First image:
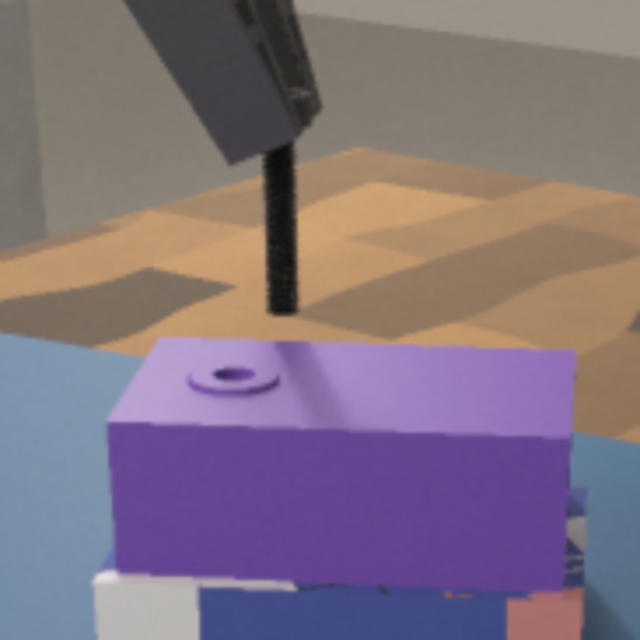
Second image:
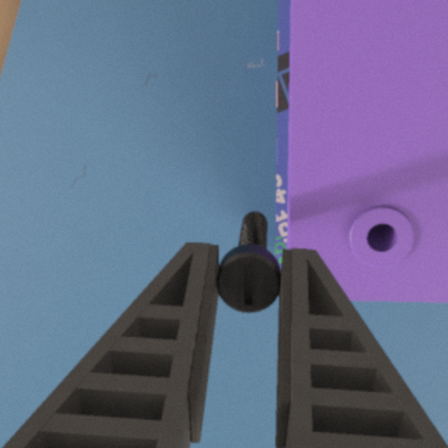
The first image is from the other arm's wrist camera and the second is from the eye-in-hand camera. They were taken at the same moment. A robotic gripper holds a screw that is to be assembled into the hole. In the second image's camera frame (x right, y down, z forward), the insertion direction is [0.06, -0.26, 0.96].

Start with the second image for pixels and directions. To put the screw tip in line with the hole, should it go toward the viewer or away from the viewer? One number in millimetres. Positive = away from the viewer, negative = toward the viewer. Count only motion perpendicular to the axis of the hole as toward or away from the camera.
10.4
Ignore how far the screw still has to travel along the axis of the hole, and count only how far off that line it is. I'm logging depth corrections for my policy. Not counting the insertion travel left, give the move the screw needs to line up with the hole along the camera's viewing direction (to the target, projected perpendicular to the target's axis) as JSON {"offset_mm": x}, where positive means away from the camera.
{"offset_mm": 10.4}
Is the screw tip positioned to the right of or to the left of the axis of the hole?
left
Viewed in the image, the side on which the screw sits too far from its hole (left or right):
Left
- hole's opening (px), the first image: (233, 374)
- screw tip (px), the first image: (282, 312)
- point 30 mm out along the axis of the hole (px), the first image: (226, 183)
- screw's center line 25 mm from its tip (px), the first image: (279, 163)
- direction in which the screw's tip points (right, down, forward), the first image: [0.00, 0.87, 0.49]
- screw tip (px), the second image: (254, 222)
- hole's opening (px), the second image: (381, 237)
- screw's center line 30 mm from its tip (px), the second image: (249, 271)
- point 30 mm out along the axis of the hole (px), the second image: (409, 289)
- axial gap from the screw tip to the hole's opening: 1.5 mm
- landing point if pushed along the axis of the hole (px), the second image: (255, 221)
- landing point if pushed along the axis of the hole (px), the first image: (282, 320)
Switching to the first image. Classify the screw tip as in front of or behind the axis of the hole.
behind
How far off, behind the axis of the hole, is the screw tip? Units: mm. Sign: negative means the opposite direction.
28.3
